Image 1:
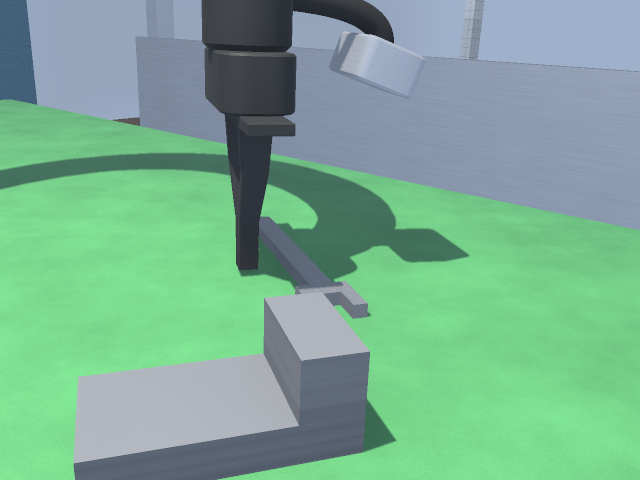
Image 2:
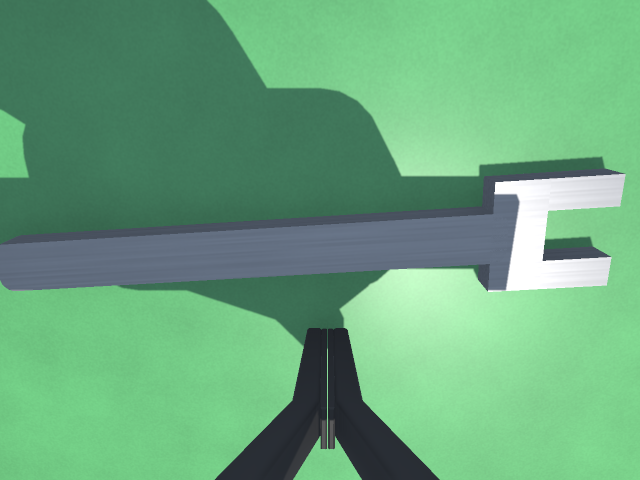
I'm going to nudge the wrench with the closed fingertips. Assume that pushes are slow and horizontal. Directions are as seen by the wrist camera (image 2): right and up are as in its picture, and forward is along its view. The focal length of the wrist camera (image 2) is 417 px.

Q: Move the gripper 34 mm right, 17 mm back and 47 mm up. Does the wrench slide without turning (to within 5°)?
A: No
